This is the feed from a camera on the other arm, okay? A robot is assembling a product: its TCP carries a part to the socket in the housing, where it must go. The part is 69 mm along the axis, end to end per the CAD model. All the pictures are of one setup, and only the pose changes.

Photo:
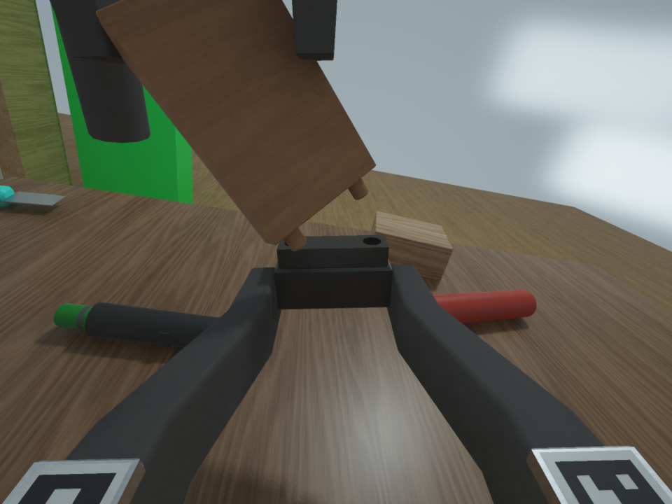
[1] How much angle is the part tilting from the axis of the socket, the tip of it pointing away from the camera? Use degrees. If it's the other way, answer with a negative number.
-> -5
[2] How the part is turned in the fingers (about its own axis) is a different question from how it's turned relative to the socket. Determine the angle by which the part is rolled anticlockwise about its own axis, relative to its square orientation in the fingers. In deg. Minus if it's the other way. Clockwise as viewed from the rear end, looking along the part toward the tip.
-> 29
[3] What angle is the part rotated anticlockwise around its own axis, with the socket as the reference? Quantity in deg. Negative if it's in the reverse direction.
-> 31
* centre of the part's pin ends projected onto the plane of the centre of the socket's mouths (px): [333, 247]

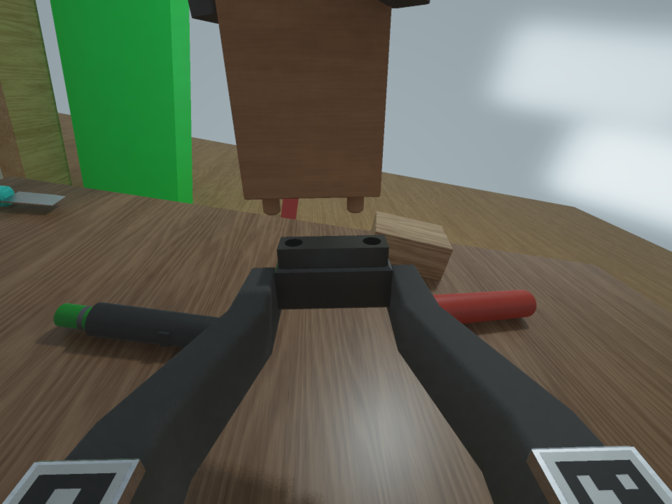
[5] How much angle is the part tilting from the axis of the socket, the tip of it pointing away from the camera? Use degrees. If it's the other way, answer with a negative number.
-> 0
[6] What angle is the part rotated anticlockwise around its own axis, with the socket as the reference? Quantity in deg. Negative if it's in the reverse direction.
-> 2
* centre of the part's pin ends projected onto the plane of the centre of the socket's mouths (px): [315, 243]

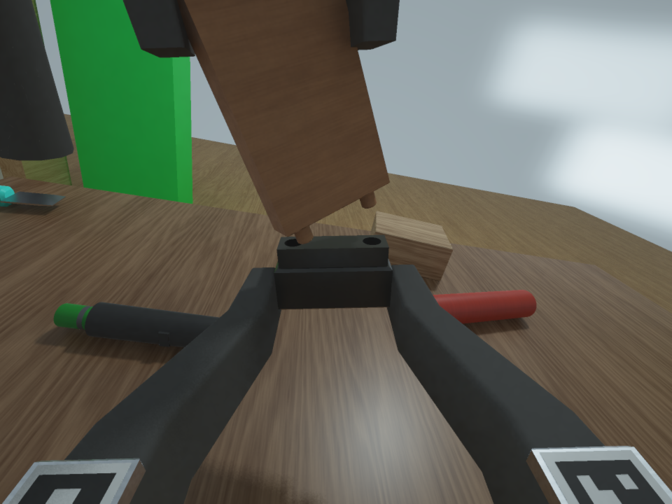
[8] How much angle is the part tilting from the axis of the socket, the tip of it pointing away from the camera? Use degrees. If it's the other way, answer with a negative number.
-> 0
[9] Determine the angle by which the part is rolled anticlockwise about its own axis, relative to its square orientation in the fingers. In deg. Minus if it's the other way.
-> 17
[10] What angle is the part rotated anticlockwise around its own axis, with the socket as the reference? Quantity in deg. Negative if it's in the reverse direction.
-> 31
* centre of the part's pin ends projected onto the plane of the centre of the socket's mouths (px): [339, 238]

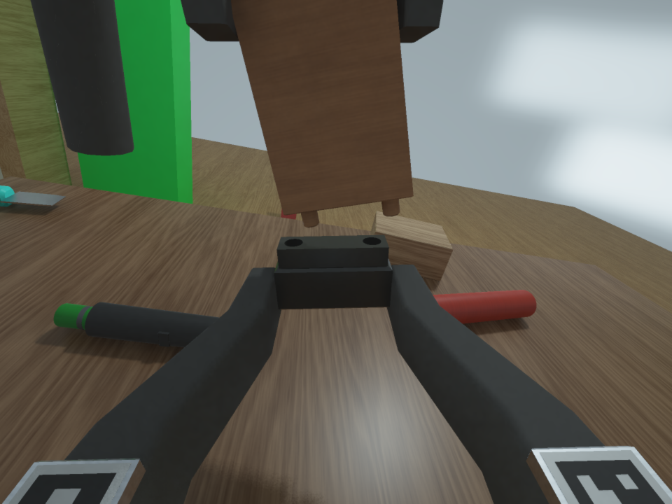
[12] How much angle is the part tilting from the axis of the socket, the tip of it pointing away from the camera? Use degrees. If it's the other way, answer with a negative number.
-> -4
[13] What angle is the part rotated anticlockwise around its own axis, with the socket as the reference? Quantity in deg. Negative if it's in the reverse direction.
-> -8
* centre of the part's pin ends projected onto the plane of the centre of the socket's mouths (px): [350, 241]
